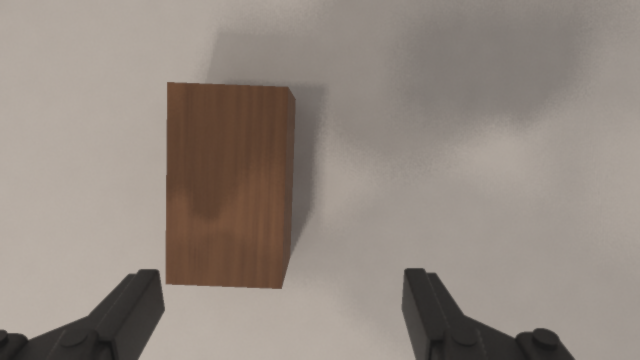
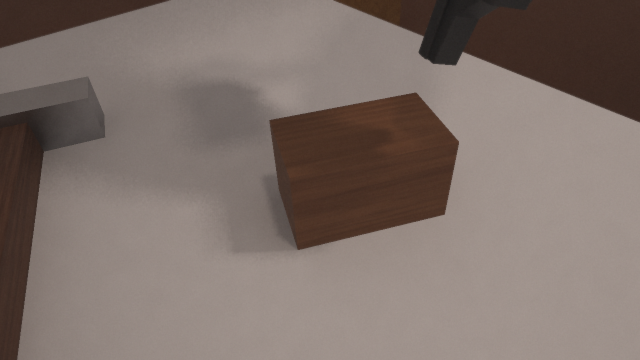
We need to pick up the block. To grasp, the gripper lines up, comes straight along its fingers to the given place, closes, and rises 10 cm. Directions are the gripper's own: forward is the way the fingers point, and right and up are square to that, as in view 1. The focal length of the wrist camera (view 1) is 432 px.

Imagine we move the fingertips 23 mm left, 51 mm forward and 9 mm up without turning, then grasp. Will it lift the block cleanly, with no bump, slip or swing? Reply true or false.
true
